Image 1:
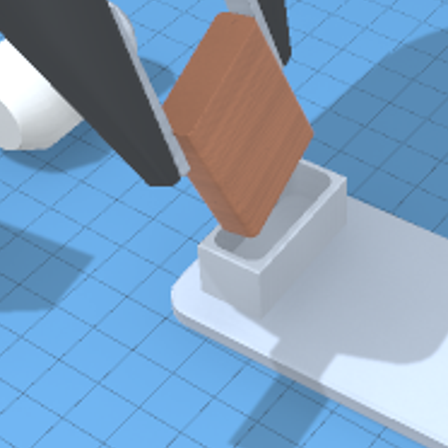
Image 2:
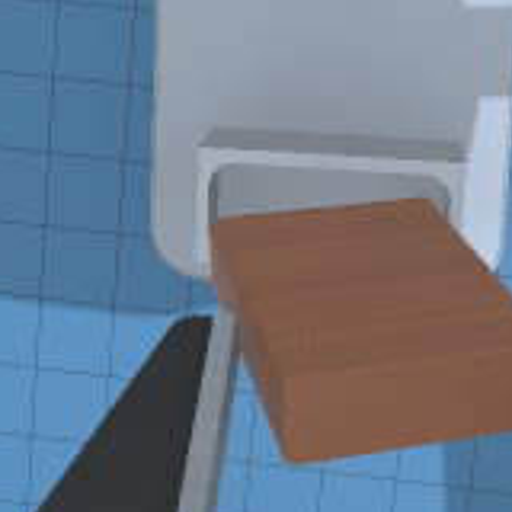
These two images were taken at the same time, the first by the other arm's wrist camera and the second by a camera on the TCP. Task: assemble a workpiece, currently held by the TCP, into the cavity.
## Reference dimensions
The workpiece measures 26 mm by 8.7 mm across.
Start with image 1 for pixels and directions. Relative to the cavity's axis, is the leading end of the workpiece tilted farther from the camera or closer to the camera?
Farther

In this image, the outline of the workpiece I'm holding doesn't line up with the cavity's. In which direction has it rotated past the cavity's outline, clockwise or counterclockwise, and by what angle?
Counterclockwise, 3°.

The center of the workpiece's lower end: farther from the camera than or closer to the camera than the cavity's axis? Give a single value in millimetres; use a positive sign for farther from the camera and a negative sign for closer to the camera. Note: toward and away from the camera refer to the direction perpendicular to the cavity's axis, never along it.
0.6

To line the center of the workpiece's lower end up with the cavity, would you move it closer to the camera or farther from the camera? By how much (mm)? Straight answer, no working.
0.6 mm closer

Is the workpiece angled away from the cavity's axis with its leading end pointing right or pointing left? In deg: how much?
18° right

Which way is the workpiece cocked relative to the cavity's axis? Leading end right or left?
Right
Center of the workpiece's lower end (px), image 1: (268, 179)
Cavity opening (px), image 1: (273, 209)
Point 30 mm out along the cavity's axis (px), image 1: (269, 88)
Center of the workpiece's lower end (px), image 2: (324, 241)
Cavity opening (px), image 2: (327, 215)
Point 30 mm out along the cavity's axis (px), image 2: (311, 299)
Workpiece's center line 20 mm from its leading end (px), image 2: (379, 329)
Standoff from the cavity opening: 7.5 mm
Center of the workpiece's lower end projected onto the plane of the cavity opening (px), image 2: (327, 223)
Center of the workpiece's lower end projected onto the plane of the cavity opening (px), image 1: (269, 207)

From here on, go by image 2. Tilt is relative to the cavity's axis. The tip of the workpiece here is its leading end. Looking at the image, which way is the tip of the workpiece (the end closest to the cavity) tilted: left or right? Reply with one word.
left
